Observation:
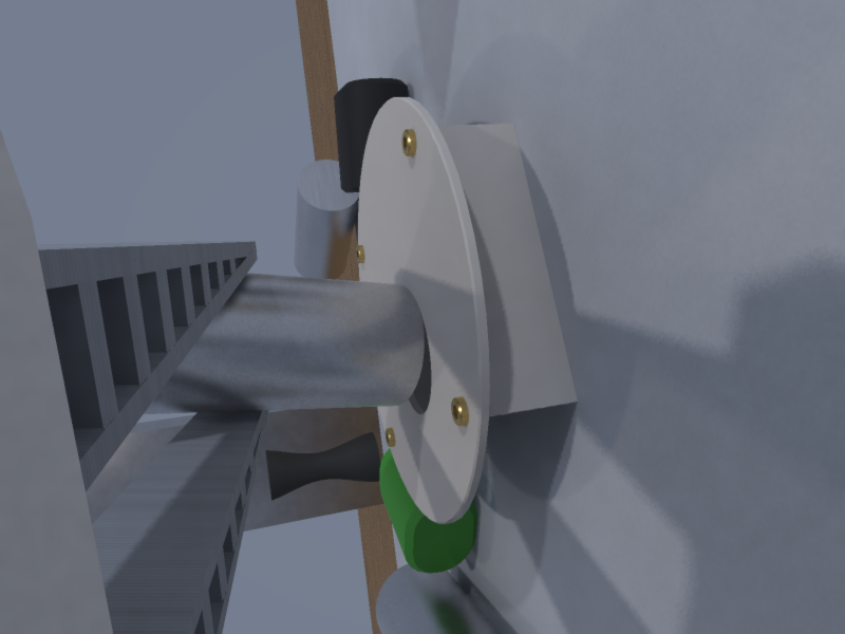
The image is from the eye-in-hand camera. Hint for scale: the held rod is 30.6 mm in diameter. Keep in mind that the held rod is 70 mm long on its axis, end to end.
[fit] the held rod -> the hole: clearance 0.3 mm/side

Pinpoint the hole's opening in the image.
(412, 352)

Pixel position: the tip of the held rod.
(393, 344)

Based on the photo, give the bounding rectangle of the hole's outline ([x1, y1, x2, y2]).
[395, 291, 431, 414]

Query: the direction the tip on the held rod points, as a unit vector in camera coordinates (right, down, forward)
[0.87, 0.04, 0.49]

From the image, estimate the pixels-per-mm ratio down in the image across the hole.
4.0

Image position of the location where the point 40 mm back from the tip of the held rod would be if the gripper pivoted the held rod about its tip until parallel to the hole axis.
(228, 365)

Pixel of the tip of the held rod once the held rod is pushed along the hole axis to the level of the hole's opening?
(410, 342)

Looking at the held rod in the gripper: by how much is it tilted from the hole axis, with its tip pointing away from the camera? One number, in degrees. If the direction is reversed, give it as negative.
14.1

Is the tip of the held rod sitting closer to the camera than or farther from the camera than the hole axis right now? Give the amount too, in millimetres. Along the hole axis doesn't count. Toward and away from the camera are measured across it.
Farther, 0.3 mm

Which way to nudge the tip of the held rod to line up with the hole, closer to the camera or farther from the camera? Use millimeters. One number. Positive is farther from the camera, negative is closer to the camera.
-0.3

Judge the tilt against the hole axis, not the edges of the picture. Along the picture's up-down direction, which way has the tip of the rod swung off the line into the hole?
Downward
